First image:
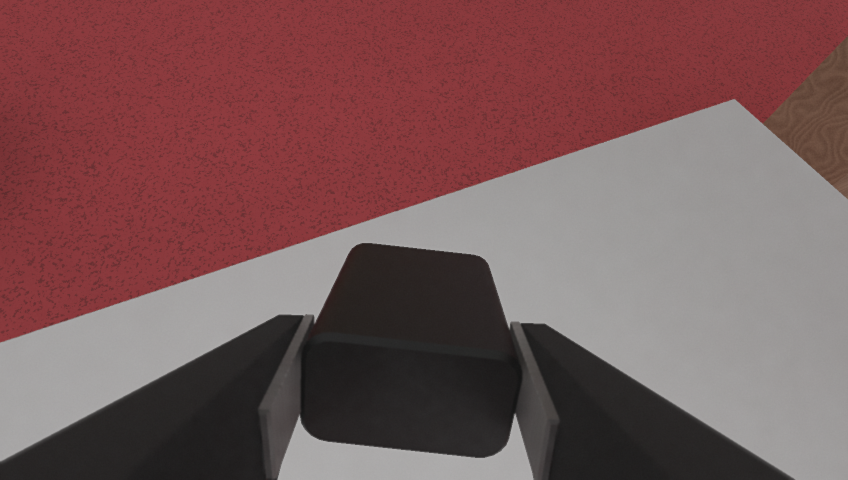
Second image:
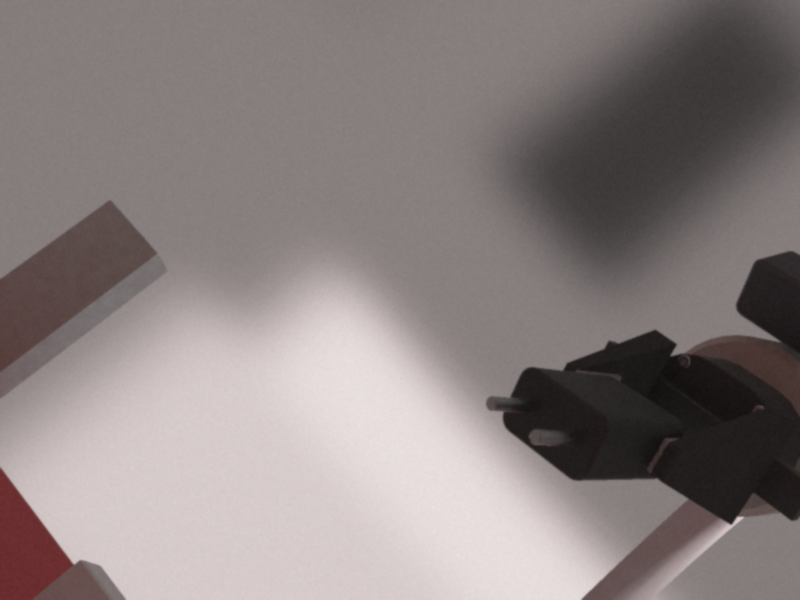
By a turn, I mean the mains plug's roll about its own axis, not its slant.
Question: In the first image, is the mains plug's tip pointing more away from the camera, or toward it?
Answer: away
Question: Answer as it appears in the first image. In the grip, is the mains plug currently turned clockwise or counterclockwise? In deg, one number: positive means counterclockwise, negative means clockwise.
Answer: -4.2
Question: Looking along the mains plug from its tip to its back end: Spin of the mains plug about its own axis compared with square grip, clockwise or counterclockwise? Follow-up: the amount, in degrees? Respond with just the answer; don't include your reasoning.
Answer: 4.2° counterclockwise
